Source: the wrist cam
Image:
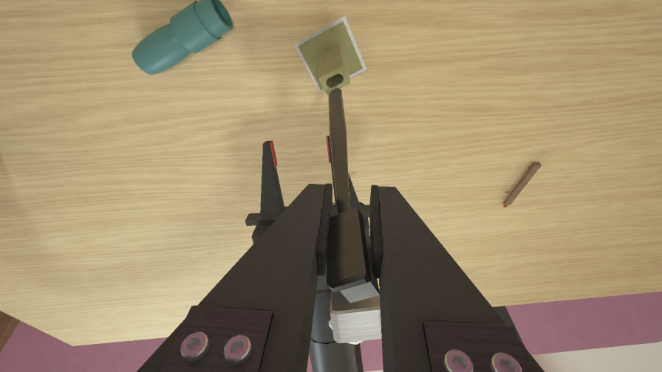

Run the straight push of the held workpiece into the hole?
Yes. It's lined up and straight, so guide it straight in.
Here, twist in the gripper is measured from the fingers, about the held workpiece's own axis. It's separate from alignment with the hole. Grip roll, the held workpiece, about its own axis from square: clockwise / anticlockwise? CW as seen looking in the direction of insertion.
anticlockwise
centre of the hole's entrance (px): [334, 80]
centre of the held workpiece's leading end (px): [334, 90]
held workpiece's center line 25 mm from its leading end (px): [336, 108]
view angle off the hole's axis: 19°
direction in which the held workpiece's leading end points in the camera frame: [-0.02, -0.63, 0.78]
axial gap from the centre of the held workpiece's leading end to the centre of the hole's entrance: 16.8 mm
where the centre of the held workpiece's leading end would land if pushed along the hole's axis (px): [334, 81]
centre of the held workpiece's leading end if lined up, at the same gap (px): [335, 90]
